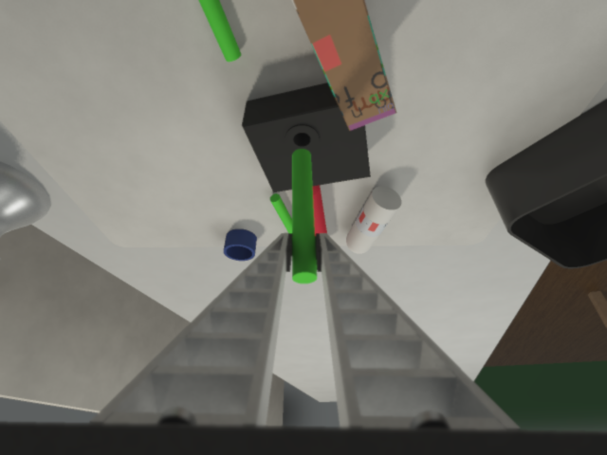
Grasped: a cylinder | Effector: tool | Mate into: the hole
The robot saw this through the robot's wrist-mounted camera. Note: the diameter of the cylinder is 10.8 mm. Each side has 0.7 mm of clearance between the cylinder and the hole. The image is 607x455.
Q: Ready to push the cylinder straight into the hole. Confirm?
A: Not yet. Move the cylinder 19.5 mm away from the camera. Then push it straight in.
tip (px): [301, 156]
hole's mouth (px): [302, 139]
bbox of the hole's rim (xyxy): [293, 132, 310, 146]
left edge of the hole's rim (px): [293, 139]
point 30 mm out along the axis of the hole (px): [301, 169]
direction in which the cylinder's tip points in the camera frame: [-0.01, -0.80, 0.60]
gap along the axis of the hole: 38.8 mm
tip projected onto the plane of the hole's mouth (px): [302, 115]
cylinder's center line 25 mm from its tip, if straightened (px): [301, 188]
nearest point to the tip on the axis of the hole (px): [301, 179]
